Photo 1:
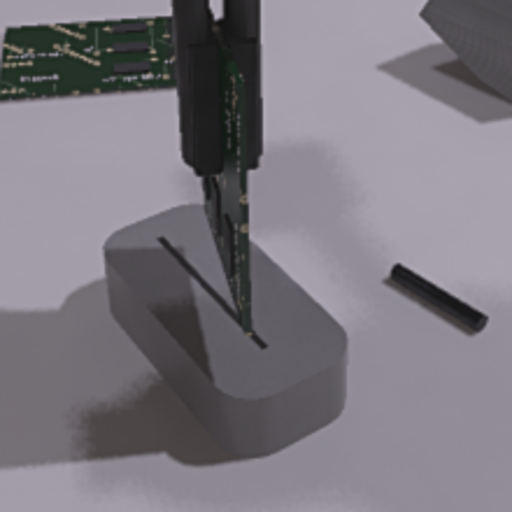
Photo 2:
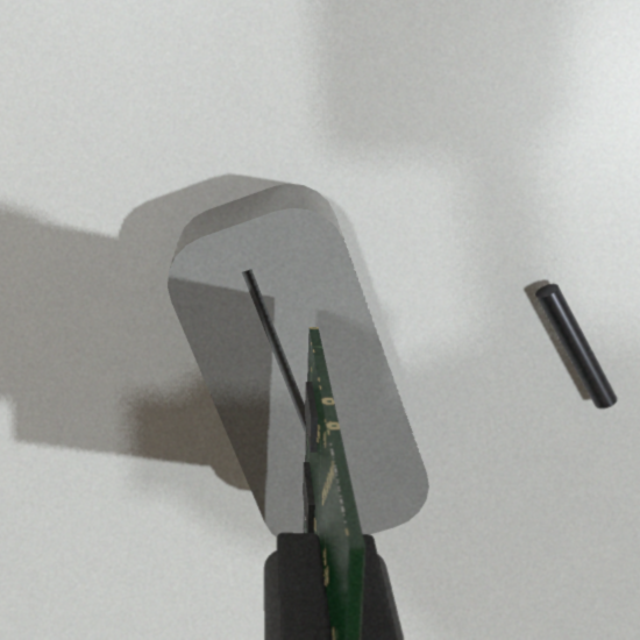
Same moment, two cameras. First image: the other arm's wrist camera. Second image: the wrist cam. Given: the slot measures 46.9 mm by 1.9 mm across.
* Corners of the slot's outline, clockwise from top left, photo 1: (156, 238), (162, 236), (268, 346), (261, 349)
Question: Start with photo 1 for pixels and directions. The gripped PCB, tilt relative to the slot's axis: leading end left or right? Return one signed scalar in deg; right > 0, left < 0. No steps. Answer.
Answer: 0
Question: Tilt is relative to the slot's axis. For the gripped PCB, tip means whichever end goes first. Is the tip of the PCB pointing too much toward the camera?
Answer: Yes
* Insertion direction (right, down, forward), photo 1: [0.00, 0.84, 0.54]
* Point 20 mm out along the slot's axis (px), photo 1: (205, 221)
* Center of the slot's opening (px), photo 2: (290, 383)
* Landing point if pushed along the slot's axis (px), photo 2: (305, 418)
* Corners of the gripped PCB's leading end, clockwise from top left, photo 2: (308, 329), (318, 329), (310, 568), (301, 568)
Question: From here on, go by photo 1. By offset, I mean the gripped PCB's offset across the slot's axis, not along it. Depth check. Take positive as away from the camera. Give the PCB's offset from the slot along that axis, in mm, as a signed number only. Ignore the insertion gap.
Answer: -6.7
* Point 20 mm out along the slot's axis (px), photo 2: (295, 441)
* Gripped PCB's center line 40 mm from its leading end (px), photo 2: (331, 615)
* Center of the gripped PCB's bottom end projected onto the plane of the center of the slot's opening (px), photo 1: (228, 308)
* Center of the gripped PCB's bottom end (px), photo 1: (226, 268)
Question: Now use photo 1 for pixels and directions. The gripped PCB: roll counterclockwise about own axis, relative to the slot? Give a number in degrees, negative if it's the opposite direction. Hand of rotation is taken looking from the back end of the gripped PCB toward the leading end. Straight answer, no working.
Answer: -21
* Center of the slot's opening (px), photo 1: (209, 289)
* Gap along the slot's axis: 1.17 cm
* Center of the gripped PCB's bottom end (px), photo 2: (309, 453)
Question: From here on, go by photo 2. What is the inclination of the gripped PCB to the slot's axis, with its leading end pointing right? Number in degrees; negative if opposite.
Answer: -1
